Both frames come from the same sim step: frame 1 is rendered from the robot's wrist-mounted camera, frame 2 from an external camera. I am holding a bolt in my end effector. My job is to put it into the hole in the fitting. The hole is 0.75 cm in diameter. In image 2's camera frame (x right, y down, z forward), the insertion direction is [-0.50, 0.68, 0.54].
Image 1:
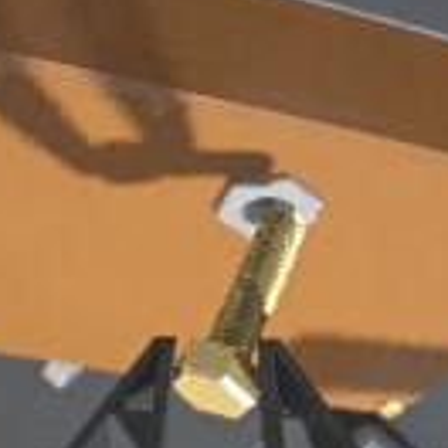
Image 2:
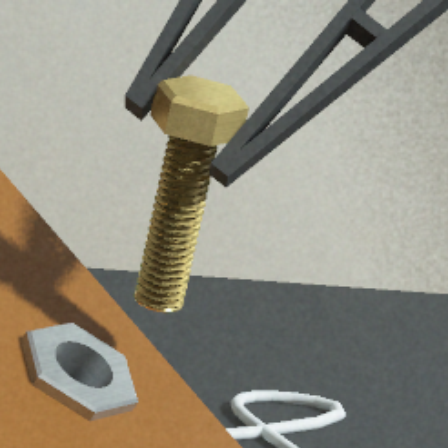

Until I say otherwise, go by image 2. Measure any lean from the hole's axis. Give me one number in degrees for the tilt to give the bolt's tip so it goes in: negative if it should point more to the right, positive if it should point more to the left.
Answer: +20°

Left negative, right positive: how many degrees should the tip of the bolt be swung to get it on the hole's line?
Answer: -20°

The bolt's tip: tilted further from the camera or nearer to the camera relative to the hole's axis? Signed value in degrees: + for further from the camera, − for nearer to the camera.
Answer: -5

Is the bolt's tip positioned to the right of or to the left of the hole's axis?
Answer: right

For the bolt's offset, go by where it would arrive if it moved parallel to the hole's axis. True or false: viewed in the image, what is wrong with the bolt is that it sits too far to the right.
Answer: True

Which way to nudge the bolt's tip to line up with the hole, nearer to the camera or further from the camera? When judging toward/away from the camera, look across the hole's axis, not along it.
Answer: nearer

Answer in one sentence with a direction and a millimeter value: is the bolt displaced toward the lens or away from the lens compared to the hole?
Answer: It is displaced 8.7 mm away from the lens.
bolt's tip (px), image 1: (285, 220)
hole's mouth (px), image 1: (268, 212)
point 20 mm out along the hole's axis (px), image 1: (269, 341)
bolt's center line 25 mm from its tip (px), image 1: (213, 384)
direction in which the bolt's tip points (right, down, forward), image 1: [0.36, -0.77, 0.53]
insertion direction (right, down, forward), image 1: [0.02, -0.84, 0.54]
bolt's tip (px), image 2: (158, 302)
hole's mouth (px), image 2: (84, 364)
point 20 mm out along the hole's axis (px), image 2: (167, 239)
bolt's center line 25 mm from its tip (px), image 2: (201, 103)
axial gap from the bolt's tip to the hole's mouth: 7.3 mm
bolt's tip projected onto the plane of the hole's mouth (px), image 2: (128, 345)
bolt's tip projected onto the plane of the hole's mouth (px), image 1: (284, 174)

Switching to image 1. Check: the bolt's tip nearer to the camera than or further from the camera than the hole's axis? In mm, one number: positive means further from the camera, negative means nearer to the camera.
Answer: -9.0

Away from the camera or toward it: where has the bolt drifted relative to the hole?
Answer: Toward it
